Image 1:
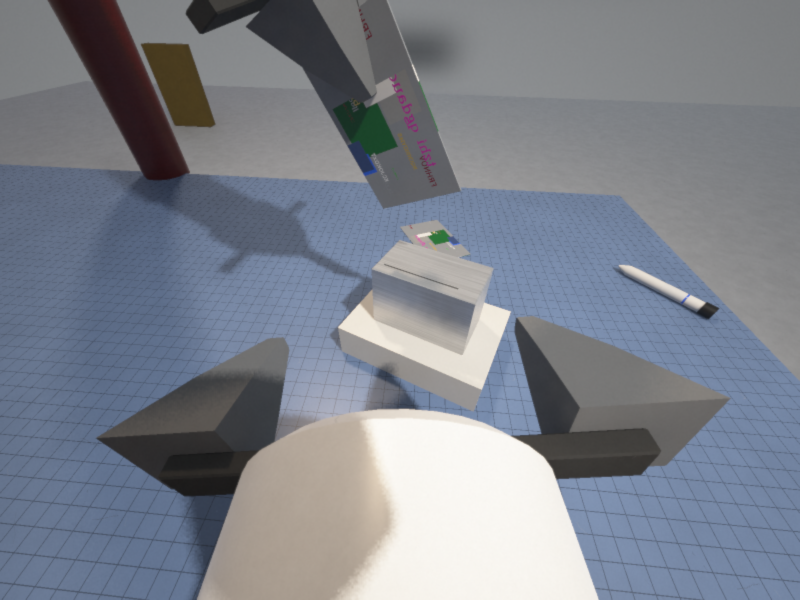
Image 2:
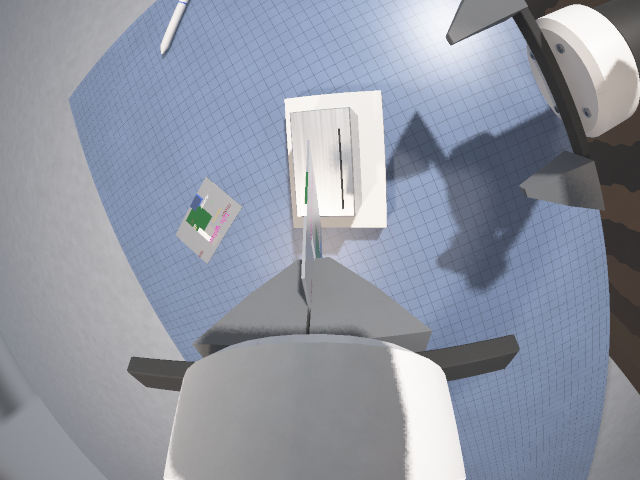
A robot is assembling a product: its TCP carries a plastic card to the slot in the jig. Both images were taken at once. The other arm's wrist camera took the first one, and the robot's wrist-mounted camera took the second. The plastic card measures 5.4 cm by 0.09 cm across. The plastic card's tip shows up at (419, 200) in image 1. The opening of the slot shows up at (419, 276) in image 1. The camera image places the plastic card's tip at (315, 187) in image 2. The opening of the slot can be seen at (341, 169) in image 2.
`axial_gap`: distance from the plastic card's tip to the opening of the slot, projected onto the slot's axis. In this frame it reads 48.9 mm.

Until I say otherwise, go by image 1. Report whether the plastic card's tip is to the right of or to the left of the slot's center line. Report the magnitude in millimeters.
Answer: 3.6 mm left
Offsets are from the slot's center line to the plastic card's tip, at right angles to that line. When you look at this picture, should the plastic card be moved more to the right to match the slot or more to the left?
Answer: right
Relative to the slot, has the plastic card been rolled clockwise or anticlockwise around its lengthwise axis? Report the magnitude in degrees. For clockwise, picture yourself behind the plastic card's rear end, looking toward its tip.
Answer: 0 deg
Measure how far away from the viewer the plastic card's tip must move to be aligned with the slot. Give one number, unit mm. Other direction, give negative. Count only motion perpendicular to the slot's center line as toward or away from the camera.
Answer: -8.2
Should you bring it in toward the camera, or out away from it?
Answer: In toward the camera
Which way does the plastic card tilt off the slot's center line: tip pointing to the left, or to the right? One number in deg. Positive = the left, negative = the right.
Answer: -28
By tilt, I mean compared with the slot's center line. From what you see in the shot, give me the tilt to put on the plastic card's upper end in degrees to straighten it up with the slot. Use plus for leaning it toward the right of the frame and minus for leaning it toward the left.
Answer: 28°
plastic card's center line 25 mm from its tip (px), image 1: (399, 160)
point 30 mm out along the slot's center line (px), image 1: (422, 236)
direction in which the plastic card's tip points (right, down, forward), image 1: [0.46, 0.67, 0.58]
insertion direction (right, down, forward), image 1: [-0.02, 0.73, 0.68]
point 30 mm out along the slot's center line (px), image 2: (332, 172)
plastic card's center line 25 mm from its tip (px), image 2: (315, 216)
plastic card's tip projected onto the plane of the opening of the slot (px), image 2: (332, 179)
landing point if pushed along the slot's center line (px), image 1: (414, 268)
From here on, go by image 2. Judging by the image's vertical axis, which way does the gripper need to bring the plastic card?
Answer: Up
